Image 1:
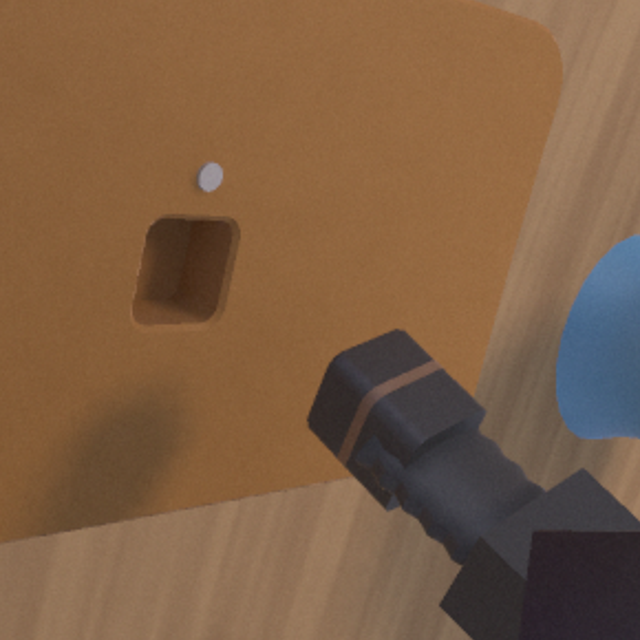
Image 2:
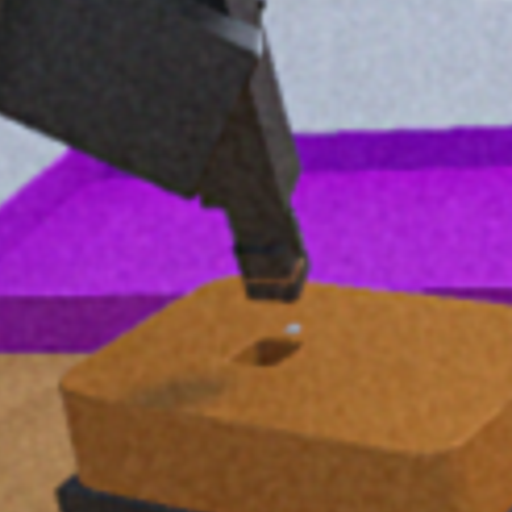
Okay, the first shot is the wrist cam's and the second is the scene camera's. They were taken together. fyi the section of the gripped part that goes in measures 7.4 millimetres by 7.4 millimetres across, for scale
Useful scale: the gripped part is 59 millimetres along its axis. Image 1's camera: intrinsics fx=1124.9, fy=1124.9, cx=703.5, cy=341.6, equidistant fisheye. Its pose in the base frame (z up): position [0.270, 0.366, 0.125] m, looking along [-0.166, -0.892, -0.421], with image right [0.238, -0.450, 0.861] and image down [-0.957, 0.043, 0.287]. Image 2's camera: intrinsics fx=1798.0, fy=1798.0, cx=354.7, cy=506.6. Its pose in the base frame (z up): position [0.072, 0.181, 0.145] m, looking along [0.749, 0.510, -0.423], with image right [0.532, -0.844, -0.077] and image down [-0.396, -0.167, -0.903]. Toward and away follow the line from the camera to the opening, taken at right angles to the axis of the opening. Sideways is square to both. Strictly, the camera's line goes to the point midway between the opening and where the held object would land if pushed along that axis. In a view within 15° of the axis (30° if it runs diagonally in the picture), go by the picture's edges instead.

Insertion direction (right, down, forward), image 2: [0.12, 0.87, 0.48]
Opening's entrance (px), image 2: (264, 351)

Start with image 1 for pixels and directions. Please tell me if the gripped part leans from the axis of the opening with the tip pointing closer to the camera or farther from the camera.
Closer

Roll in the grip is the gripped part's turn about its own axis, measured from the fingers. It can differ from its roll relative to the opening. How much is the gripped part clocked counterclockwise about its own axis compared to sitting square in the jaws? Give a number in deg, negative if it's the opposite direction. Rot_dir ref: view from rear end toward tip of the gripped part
-20
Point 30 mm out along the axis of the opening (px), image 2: (230, 134)
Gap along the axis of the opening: 11.9 mm
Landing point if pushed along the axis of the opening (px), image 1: (248, 315)
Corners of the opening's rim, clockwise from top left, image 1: (153, 219), (239, 223), (217, 324), (132, 328)

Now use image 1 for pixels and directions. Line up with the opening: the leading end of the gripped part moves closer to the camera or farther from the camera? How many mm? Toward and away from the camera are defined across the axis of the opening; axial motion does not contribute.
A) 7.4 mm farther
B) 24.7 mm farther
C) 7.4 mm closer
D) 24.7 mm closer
C

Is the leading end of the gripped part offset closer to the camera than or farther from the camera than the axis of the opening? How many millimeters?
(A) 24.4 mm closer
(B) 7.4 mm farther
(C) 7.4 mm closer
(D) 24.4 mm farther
B
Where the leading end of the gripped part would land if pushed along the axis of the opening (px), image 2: (292, 367)
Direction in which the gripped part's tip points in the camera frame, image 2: [0.18, 0.63, 0.76]

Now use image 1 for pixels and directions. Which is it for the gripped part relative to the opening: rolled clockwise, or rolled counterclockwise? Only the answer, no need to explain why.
Counterclockwise

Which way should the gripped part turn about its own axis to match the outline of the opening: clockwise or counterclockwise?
Clockwise
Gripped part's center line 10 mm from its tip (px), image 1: (452, 476)
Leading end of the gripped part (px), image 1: (353, 376)

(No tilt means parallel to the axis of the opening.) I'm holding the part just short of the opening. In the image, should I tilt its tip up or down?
Down

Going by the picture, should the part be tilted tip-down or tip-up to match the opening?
tip-down
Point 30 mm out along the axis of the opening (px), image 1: (507, 453)
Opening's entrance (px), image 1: (186, 274)
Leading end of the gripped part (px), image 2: (279, 283)
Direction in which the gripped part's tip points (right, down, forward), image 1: [-0.73, -0.65, 0.20]
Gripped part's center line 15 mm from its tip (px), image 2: (253, 193)
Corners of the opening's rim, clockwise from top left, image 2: (224, 359), (257, 336), (303, 343), (271, 366)

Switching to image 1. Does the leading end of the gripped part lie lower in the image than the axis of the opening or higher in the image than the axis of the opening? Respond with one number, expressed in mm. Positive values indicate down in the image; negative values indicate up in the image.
0.3

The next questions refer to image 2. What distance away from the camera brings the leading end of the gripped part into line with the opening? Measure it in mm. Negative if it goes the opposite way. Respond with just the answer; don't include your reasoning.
6.6
